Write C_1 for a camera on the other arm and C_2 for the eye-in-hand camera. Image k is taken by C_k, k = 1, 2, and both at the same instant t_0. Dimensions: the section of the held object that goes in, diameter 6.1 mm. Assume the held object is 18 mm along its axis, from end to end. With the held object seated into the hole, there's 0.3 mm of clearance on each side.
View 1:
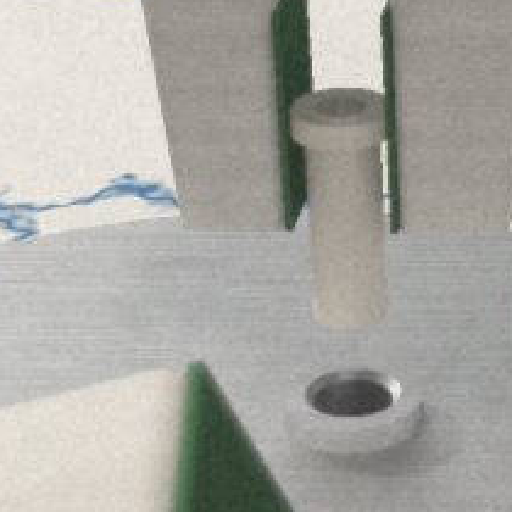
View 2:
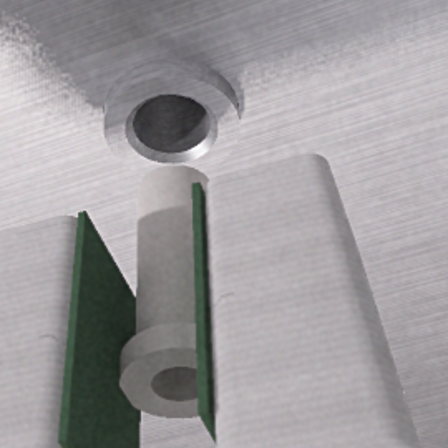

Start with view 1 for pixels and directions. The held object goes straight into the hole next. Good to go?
Yes. It's lined up and straight, so push it straight in.
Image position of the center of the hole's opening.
(352, 392)
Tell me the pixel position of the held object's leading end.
(351, 311)
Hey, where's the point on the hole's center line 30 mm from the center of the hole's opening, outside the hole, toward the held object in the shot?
(334, 59)
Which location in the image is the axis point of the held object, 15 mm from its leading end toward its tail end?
(343, 145)
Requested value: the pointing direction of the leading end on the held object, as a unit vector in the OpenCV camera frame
[0.03, 0.91, 0.41]
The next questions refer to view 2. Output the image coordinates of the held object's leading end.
(175, 191)
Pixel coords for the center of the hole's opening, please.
(171, 129)
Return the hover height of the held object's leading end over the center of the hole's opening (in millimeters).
8 mm
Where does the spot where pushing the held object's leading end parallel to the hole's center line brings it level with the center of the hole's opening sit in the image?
(174, 129)
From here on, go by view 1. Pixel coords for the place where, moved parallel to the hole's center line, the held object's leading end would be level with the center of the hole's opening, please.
(355, 392)
